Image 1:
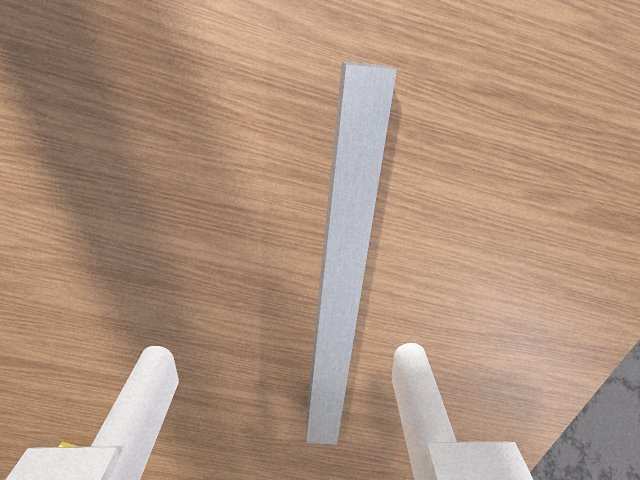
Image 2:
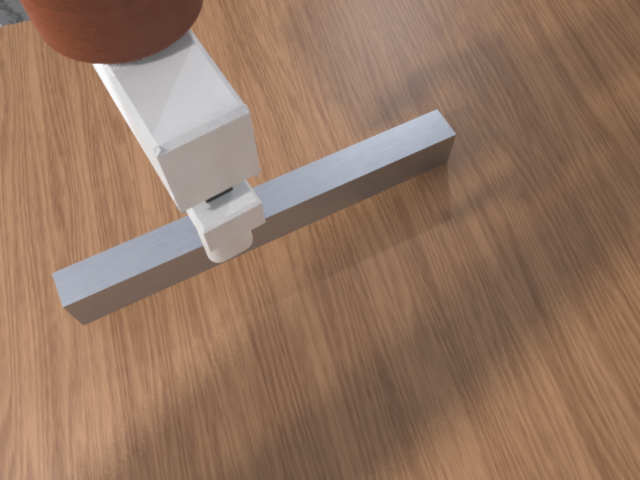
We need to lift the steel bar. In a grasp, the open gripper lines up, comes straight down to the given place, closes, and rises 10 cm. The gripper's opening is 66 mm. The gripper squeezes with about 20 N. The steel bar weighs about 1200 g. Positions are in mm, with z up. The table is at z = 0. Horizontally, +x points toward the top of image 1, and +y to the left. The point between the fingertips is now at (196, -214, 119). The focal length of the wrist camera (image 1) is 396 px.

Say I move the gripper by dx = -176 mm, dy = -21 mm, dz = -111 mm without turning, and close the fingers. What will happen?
The fingers miss it, and close on air.

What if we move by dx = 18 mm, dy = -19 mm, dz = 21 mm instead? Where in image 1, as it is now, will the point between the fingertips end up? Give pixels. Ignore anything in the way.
(354, 370)

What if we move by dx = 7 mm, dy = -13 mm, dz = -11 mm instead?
(326, 324)

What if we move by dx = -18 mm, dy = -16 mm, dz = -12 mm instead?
(334, 377)

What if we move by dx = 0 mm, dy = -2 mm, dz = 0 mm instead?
(289, 365)
